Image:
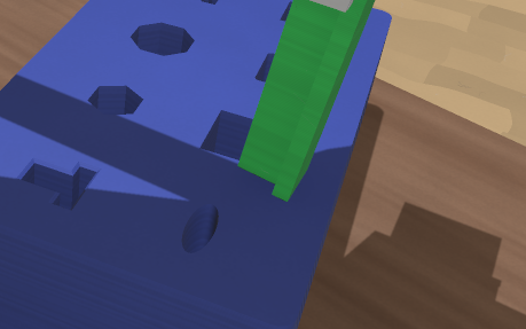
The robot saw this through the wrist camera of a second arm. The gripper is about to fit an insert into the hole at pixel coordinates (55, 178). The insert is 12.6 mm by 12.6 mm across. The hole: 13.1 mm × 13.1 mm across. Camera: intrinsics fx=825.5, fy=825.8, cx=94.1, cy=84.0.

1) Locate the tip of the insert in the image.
[268, 174]
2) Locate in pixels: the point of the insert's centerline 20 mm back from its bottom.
[296, 98]
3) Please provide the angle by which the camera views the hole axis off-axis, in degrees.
49
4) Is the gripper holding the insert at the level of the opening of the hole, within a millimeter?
yes
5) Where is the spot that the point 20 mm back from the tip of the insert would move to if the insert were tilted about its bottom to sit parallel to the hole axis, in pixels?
[285, 96]
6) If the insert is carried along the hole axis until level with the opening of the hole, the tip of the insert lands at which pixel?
[268, 177]
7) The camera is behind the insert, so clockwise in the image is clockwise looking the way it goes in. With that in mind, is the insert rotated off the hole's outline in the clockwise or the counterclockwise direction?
It's rotated off in the clockwise direction.
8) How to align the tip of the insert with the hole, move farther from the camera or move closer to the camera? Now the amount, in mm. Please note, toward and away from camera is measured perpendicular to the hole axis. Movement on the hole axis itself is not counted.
9.3 mm closer
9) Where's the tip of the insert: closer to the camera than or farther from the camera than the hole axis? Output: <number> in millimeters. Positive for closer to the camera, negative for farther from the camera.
-9.3
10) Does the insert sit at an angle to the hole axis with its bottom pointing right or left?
left
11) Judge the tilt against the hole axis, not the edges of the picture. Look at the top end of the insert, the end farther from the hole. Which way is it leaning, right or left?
Right
